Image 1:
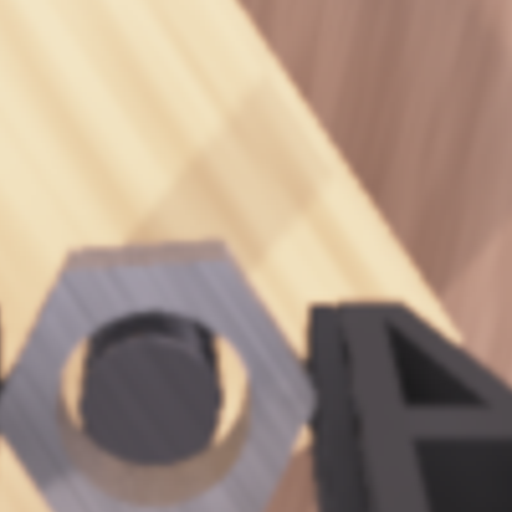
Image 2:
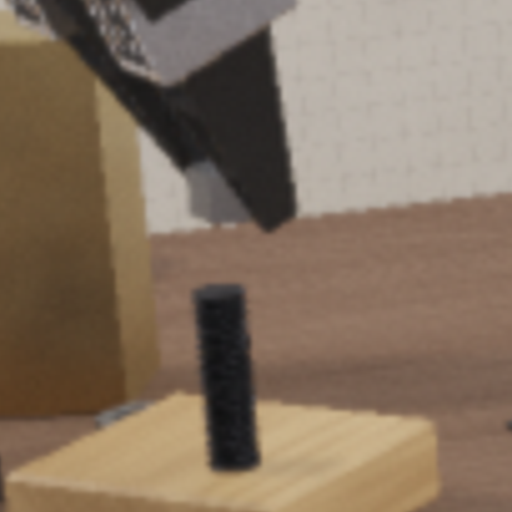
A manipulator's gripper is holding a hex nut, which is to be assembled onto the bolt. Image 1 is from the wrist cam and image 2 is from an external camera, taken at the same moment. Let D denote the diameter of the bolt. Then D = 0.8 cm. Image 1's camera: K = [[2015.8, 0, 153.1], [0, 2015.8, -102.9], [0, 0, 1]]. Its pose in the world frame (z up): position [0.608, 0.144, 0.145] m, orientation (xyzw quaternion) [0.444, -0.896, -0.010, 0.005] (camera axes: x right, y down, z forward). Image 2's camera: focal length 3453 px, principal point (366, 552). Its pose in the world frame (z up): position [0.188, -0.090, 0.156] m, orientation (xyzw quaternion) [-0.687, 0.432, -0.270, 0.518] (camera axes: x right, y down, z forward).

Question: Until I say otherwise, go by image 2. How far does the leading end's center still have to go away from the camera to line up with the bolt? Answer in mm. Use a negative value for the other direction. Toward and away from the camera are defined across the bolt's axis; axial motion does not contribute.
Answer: -1.4
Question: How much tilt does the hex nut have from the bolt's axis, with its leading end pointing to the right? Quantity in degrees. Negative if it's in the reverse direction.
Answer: -2
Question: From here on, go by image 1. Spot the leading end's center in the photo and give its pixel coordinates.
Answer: (154, 375)
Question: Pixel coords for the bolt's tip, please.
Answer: (151, 408)
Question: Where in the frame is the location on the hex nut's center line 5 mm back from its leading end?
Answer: (154, 399)
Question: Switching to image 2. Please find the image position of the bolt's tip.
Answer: (218, 289)
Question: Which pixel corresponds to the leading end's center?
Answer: (241, 214)
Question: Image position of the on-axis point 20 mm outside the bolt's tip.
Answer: (205, 147)
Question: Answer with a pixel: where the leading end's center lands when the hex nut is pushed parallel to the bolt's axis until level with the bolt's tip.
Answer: (247, 284)
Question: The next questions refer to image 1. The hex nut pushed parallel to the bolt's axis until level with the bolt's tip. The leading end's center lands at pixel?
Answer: (154, 326)
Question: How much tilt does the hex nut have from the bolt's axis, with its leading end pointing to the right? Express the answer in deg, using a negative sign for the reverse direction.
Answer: 0
